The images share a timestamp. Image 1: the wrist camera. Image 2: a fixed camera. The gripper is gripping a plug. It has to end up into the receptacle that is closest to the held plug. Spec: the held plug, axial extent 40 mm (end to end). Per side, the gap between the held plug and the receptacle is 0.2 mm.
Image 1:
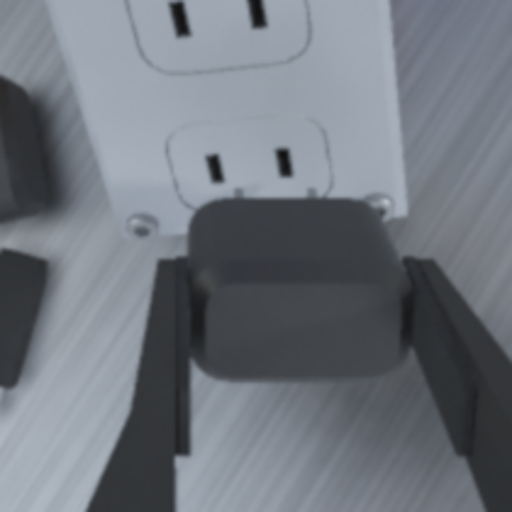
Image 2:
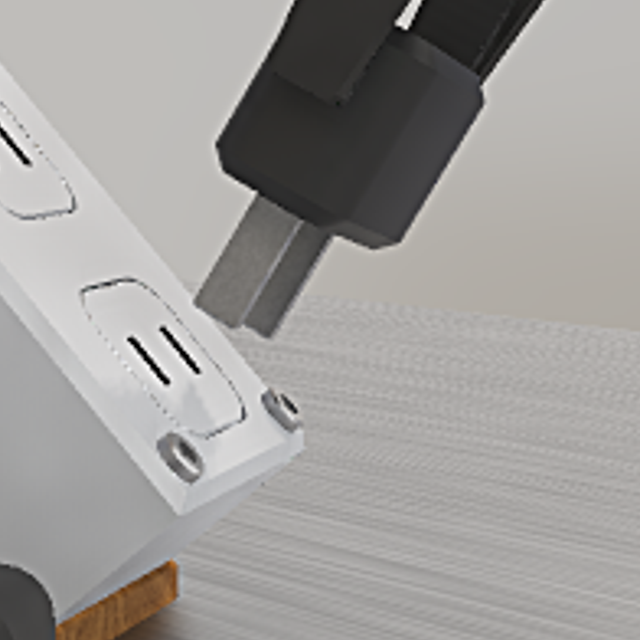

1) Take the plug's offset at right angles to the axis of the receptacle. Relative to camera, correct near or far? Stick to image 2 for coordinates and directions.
Near

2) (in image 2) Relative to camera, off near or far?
Far

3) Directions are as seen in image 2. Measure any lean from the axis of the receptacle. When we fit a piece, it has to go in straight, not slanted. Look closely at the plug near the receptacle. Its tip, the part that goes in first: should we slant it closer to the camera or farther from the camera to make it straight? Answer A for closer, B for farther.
B

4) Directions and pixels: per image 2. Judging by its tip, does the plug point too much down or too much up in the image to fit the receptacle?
down

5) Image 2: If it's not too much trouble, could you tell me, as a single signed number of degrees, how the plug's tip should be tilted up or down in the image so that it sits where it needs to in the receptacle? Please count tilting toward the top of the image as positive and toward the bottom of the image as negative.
+19°

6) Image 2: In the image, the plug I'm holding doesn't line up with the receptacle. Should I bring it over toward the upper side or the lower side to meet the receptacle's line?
upper

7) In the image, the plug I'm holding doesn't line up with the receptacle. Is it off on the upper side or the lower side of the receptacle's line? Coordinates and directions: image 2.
lower
